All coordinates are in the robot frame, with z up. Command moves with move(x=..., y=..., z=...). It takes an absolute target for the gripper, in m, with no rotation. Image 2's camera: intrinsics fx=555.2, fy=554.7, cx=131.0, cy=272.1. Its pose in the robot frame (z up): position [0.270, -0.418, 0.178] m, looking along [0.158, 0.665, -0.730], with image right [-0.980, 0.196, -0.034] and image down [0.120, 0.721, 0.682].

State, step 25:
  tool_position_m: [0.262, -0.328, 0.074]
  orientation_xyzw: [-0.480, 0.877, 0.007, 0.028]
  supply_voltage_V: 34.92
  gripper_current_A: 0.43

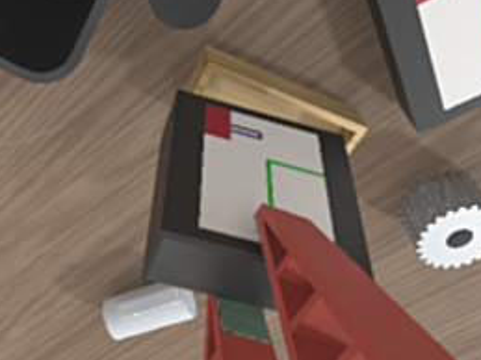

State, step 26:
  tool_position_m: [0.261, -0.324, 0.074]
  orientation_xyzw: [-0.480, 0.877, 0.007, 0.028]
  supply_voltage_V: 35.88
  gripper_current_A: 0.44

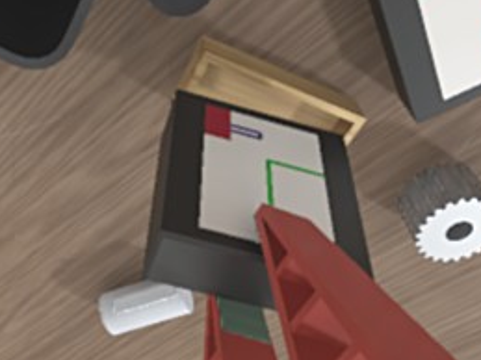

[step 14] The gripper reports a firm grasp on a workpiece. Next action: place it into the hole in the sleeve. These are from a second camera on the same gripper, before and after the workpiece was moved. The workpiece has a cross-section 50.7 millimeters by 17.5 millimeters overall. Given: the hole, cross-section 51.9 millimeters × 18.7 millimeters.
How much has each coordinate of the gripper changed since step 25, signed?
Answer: [-0.001, 0.004, 0.000]
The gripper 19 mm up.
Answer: move(x=0.261, y=-0.324, z=0.093)
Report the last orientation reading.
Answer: [-0.480, 0.877, 0.007, 0.028]
